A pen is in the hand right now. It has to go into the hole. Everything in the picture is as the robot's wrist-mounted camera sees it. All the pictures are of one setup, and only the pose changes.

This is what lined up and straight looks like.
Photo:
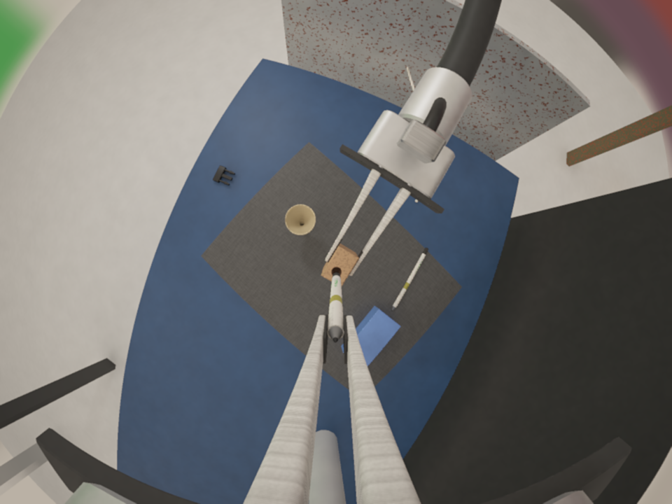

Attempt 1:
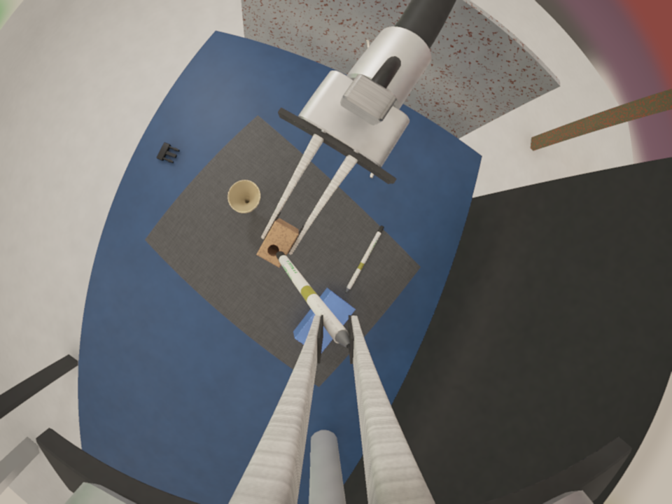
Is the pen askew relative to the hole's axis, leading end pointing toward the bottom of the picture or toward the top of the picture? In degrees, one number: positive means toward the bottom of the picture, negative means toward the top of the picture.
-7.0

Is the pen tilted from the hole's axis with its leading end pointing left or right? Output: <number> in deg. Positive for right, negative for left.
-15.3

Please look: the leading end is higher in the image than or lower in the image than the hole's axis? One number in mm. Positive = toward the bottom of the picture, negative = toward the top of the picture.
4
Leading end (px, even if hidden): (280, 254)
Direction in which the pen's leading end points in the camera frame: [-0.39, -0.28, 0.88]

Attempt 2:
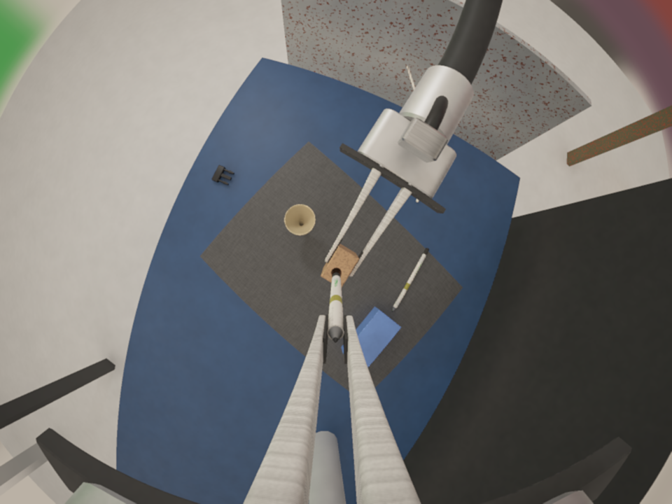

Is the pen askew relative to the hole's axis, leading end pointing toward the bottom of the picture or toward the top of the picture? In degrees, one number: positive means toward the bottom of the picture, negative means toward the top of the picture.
0.0

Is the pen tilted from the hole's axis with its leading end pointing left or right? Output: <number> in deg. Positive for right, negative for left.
0.0

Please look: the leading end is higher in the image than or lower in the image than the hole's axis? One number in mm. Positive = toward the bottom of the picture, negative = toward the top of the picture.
0
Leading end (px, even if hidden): (336, 276)
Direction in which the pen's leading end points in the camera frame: [0.00, -0.10, 0.99]

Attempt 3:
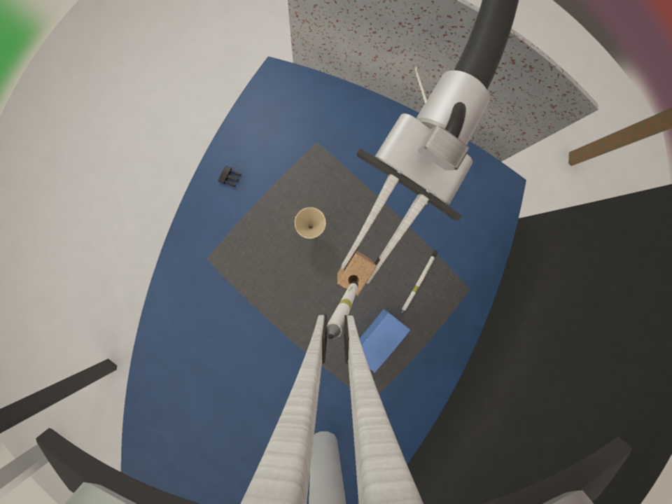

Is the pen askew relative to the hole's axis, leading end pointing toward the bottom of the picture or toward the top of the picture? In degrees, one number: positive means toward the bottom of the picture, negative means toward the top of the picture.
4.3

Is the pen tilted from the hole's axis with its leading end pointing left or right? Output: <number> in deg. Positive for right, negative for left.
7.7

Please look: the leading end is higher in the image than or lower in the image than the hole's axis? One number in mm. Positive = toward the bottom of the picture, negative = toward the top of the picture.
1
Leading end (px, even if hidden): (354, 285)
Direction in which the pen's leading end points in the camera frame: [0.14, -0.04, 0.99]

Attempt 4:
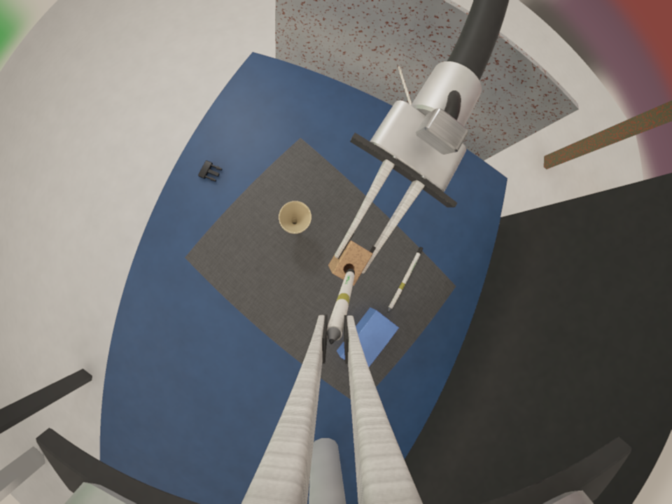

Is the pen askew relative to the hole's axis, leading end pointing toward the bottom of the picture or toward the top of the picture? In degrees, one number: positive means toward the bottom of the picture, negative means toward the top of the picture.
-3.0

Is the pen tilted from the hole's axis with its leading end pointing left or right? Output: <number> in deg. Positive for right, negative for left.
11.9

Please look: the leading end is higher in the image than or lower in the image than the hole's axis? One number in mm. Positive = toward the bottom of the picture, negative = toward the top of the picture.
3
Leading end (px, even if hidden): (350, 272)
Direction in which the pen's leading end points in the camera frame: [0.11, -0.14, 0.98]

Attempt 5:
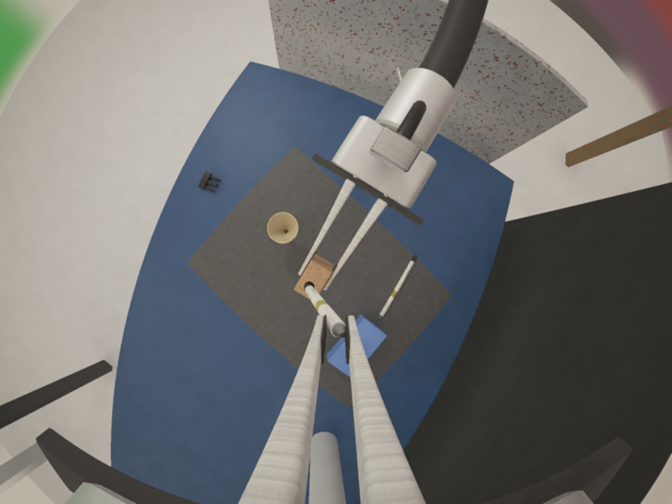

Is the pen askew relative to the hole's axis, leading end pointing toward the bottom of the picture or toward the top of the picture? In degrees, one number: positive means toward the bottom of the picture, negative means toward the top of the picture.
4.9

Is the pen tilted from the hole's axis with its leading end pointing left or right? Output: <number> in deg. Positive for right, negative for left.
-12.2

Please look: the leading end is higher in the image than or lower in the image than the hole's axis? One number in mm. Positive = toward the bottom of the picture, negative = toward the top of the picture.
-3
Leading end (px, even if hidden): (308, 287)
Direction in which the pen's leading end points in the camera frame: [-0.21, -0.02, 0.98]

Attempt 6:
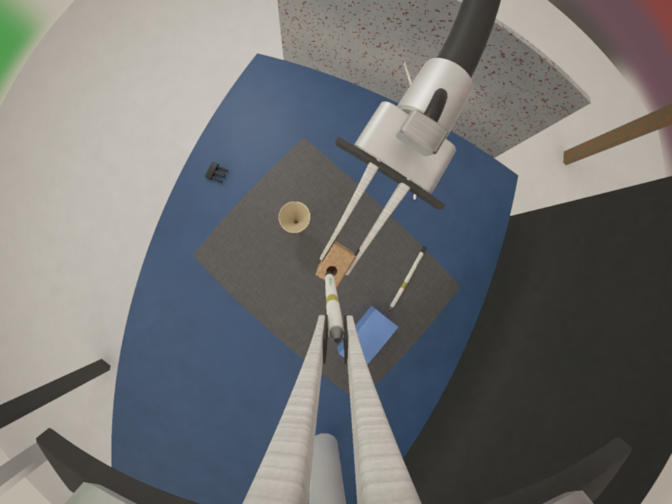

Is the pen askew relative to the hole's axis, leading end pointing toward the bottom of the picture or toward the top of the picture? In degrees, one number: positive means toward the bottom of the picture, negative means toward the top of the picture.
-0.5

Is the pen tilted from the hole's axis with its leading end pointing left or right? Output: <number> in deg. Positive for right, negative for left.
-2.2

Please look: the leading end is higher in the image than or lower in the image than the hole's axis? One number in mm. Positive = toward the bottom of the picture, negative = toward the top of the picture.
2
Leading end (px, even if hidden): (329, 275)
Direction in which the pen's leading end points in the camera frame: [-0.05, -0.12, 0.99]

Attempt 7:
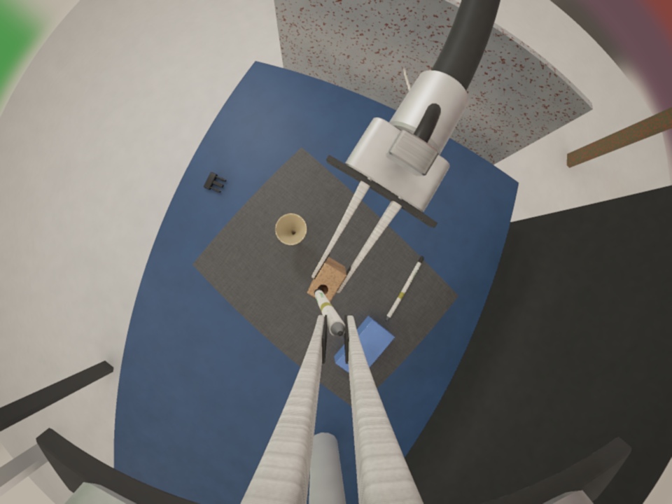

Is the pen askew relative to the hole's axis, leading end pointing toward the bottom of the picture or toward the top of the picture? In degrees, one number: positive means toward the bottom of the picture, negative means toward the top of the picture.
7.3

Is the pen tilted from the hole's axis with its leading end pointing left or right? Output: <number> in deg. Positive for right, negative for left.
-7.9

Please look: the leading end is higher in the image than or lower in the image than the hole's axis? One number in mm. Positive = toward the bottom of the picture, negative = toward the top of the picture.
0
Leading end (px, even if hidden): (318, 292)
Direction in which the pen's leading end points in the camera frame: [-0.13, 0.02, 0.99]
